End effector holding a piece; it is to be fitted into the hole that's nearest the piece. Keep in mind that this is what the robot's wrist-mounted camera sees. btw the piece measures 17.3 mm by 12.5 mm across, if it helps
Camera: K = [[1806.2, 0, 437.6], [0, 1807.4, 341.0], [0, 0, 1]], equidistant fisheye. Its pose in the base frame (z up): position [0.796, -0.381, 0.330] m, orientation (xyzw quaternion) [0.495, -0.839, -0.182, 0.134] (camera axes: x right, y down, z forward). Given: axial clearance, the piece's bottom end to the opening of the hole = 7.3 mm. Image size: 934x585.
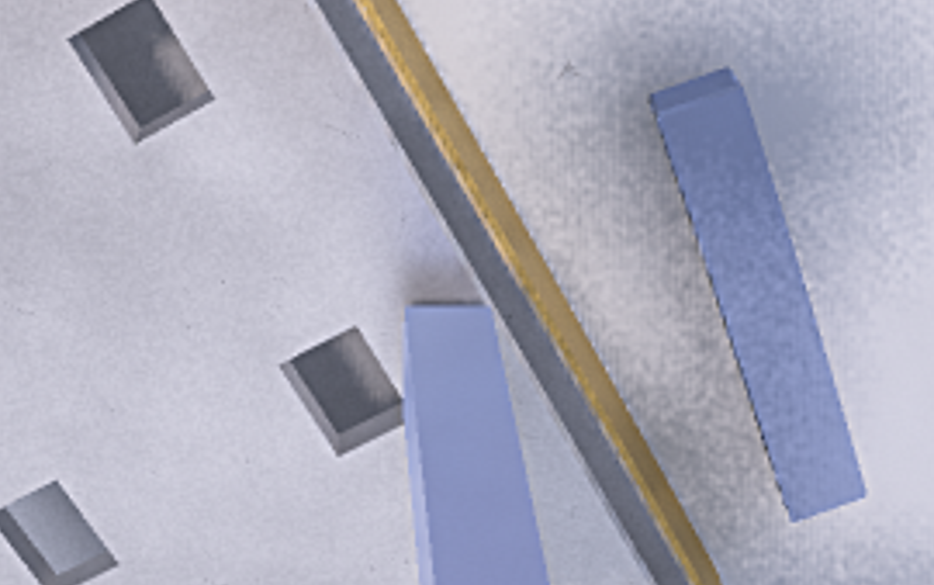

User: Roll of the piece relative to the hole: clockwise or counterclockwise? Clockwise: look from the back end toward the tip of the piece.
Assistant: Clockwise
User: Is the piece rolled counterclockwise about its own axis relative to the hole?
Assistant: No
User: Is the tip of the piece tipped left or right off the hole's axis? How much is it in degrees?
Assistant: 1.0 degrees left
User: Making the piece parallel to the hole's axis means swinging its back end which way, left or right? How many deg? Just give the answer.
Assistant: 1.0 degrees left
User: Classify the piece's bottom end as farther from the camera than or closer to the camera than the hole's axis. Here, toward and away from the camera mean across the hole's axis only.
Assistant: Closer
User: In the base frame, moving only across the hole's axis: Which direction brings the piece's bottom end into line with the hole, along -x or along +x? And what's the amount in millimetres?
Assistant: 1 mm -x
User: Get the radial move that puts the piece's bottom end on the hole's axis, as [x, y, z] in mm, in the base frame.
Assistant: [-1.2, 17.4, 0.0]
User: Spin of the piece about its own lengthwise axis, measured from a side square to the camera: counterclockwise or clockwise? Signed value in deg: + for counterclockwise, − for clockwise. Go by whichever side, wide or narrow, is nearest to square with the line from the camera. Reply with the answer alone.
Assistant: -8.7
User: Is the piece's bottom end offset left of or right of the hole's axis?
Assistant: Right
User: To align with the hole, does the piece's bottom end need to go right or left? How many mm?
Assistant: 15 mm left
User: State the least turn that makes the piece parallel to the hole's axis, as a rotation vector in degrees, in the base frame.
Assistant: [-1, 0, 0]
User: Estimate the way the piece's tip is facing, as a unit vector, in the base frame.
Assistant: [0.00, 0.02, -1.00]
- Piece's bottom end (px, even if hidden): (445, 357)
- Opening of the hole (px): (347, 392)
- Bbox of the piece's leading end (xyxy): [408, 308, 483, 404]
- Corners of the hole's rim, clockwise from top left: (277, 365), (356, 325), (415, 418), (338, 457)
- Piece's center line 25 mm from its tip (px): (458, 438)
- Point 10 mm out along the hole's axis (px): (347, 423)
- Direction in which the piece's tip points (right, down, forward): [-0.06, -0.43, 0.90]
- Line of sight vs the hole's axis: 27.6 degrees
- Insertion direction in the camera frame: [-0.05, -0.44, 0.90]
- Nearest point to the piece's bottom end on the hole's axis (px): (347, 415)
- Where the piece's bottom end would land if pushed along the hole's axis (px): (443, 335)
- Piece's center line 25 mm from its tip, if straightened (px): (455, 440)
